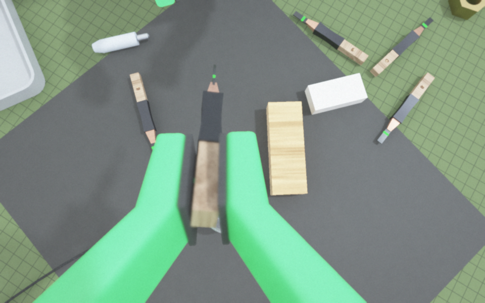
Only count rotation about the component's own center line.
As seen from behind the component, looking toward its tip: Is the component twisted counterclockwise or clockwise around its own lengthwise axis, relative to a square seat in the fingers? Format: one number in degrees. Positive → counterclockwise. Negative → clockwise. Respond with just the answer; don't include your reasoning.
-10
